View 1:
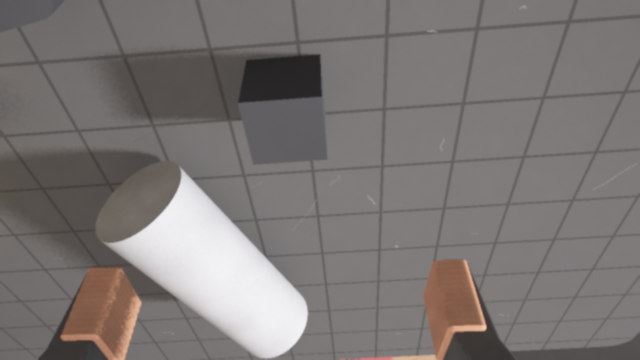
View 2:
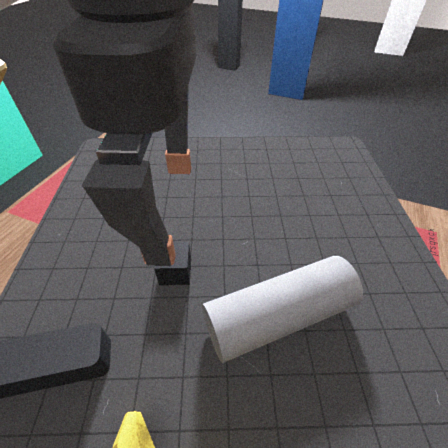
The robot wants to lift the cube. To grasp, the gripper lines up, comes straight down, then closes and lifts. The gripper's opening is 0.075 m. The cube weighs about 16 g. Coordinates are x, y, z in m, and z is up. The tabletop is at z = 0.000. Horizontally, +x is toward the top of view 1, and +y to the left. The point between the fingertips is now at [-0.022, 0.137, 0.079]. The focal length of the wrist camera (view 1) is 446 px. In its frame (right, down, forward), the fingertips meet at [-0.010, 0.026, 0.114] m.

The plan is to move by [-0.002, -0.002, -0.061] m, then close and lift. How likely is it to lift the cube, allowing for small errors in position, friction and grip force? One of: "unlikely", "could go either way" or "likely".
likely

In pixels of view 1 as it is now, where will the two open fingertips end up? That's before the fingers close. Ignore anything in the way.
[188, 138] and [399, 134]

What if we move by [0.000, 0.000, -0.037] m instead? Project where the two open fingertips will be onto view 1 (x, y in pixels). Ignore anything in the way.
[165, 183] and [404, 178]
